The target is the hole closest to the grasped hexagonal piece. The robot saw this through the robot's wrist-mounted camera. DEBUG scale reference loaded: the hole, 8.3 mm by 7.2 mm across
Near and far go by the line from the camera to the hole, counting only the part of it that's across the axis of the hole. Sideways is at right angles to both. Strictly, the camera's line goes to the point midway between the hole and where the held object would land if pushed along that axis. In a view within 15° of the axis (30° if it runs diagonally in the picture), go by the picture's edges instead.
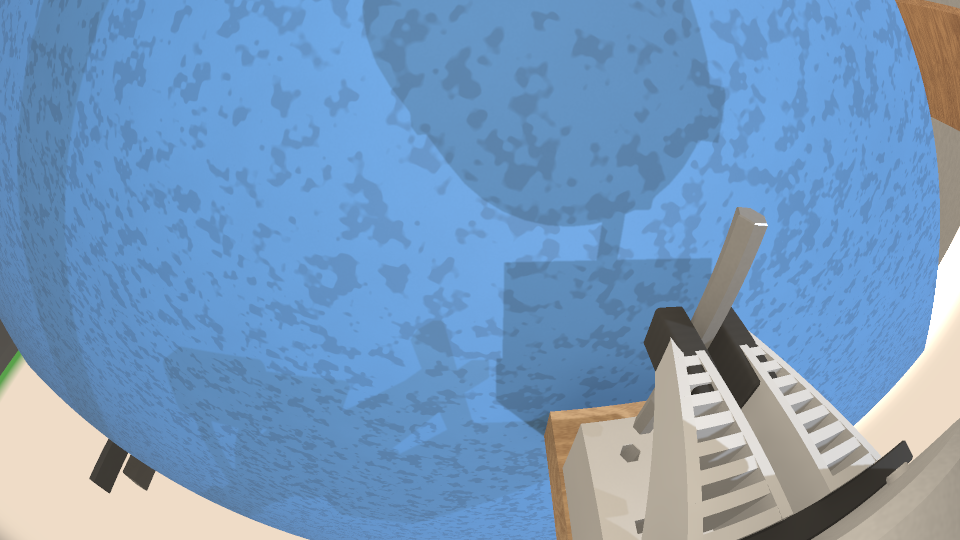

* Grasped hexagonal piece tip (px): [642, 425]
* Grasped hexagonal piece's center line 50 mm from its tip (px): [702, 327]
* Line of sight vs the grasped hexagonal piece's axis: 33.4 degrees
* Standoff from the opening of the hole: 13.4 mm
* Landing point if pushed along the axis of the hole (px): [631, 443]
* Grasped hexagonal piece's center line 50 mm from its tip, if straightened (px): [700, 319]
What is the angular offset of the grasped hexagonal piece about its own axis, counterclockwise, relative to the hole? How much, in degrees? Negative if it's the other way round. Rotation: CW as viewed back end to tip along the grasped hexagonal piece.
-1.9
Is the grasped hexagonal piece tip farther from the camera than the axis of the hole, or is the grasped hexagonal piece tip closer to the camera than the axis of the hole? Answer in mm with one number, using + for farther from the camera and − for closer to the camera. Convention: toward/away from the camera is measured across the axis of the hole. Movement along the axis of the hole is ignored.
+3.6
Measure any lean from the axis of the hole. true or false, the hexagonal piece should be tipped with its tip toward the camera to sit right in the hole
true
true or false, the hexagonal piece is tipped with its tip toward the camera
false
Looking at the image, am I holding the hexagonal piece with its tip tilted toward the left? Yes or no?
Yes
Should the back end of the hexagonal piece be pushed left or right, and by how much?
Left, 1.8°
